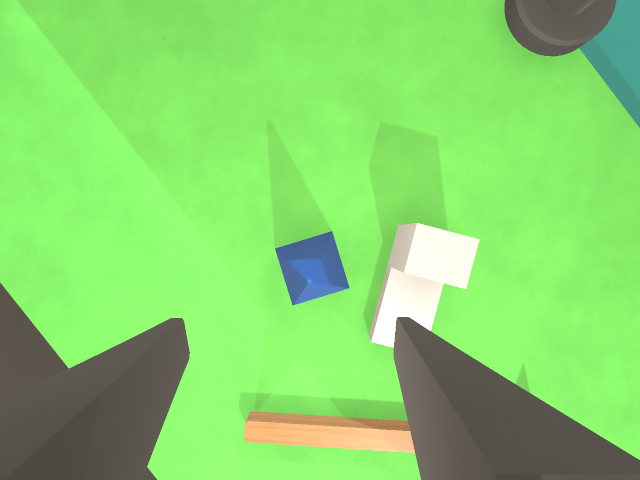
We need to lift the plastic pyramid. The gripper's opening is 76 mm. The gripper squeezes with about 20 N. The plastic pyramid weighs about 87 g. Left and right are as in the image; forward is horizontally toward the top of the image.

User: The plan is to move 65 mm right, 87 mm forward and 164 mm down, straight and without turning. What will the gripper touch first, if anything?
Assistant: Nothing

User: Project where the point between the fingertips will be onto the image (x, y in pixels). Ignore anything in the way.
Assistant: [382, 177]

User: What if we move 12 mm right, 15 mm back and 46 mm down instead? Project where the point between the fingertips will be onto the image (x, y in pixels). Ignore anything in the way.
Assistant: [321, 338]
